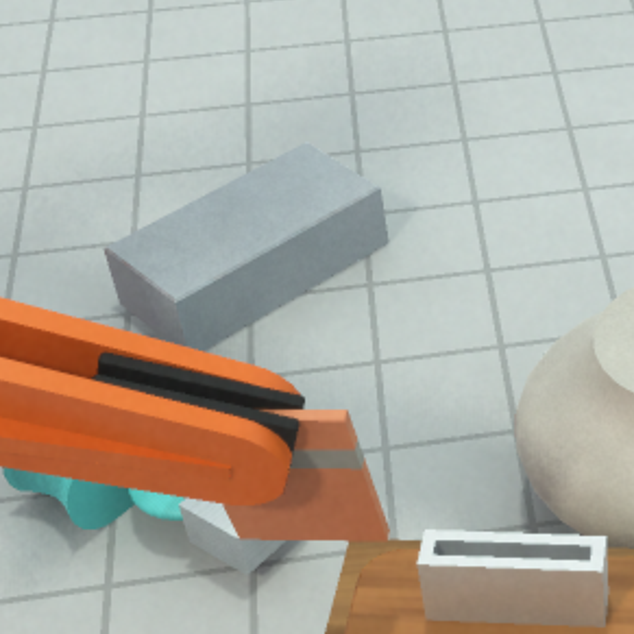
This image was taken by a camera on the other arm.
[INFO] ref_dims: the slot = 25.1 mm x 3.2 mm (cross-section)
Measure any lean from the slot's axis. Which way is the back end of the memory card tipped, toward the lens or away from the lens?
Toward the lens
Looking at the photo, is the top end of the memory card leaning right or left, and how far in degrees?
Left, 5°
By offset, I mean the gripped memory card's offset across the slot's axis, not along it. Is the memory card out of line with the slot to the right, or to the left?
left
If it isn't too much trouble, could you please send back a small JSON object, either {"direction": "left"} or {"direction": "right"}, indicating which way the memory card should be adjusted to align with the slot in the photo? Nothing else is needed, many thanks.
{"direction": "right"}
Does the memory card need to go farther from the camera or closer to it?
Closer to the camera, by 9 mm.
